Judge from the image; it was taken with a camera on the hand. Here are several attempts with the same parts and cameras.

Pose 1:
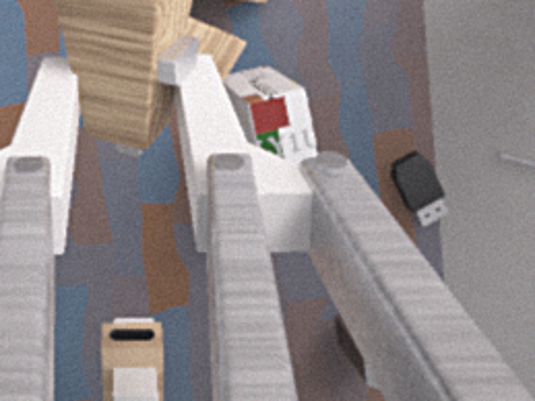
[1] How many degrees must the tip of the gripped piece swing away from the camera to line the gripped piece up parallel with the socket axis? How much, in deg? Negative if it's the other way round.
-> 0
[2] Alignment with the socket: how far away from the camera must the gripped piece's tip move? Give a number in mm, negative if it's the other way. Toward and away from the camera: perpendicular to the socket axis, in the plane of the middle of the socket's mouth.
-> 5.1
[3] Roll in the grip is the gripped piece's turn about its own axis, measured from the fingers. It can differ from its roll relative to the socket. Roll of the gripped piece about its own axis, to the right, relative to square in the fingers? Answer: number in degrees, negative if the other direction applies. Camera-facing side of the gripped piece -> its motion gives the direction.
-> -27

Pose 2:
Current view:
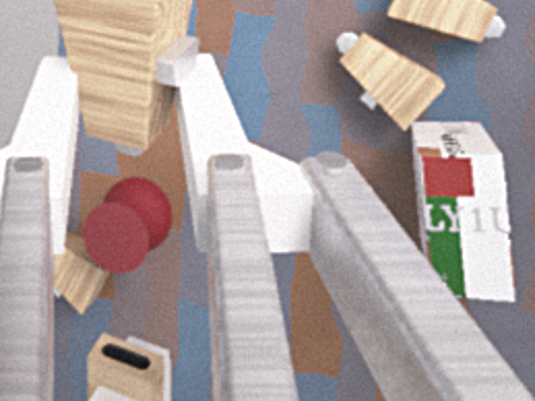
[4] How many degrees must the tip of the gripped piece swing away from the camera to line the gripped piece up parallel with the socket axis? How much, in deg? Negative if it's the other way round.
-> -2
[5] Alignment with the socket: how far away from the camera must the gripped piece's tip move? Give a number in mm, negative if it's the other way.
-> -12.5
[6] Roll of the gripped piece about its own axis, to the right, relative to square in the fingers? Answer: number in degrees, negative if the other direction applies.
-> -28

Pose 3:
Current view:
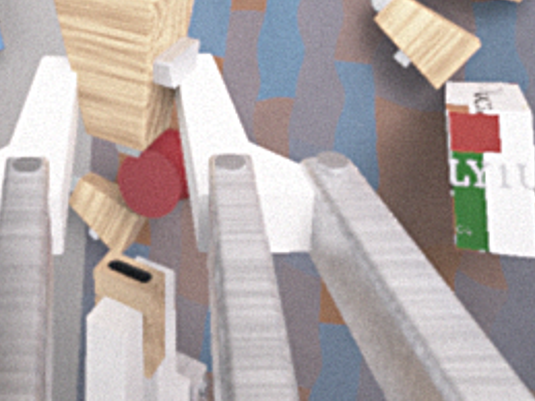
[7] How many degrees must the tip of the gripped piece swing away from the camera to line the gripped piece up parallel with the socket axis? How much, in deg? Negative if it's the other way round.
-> 0
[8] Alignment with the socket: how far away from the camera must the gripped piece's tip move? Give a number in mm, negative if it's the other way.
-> -0.2
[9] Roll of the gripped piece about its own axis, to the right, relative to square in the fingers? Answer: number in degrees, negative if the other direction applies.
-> -31

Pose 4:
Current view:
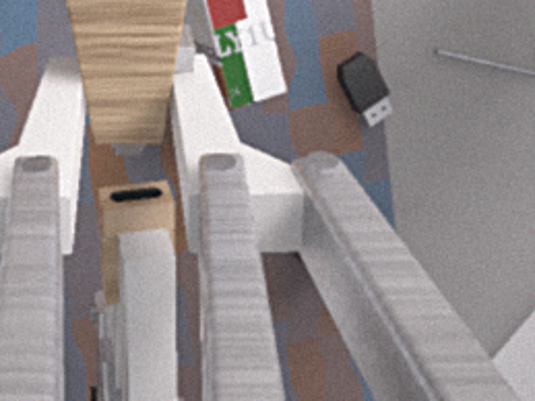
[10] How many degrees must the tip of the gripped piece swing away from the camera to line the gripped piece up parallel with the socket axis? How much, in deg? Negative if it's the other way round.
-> 2
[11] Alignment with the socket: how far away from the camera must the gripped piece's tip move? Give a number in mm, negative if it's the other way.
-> -6.8
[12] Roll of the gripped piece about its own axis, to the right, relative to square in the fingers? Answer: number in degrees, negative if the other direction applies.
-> 0

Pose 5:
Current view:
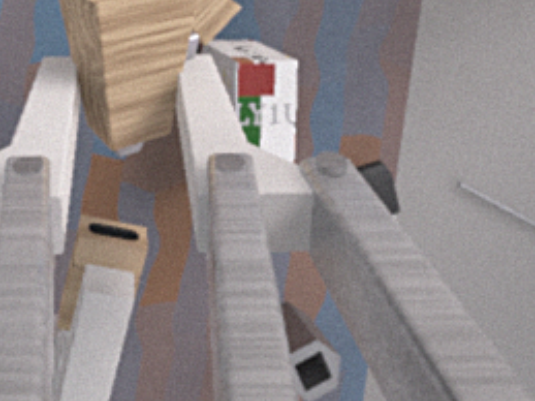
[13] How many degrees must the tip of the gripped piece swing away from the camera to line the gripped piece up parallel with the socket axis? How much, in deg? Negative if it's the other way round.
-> -3
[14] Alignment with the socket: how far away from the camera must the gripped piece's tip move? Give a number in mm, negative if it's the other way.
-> -5.4
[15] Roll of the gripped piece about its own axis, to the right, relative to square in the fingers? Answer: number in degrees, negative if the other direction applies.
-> 28

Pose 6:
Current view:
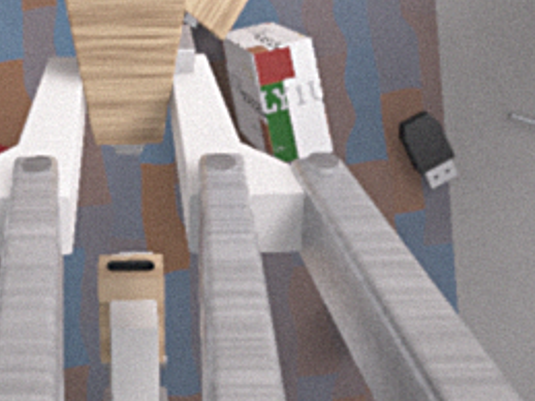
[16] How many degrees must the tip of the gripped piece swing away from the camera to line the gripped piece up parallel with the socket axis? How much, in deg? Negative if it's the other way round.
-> 0
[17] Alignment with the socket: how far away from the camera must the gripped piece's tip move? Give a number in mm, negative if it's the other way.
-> 0.0
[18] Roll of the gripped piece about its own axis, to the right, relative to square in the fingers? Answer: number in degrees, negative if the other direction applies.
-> 0

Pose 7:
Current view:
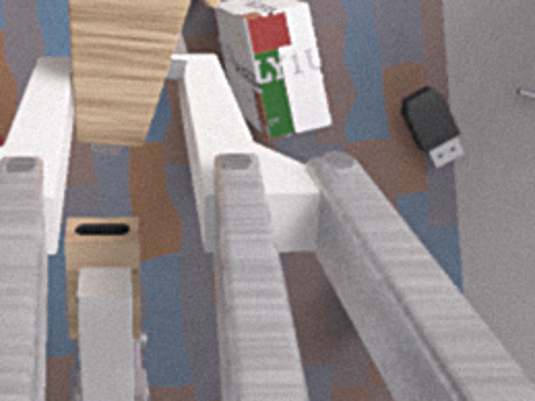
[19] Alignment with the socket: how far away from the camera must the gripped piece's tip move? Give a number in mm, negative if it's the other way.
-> -12.8
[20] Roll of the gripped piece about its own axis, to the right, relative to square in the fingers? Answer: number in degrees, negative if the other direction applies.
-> 2
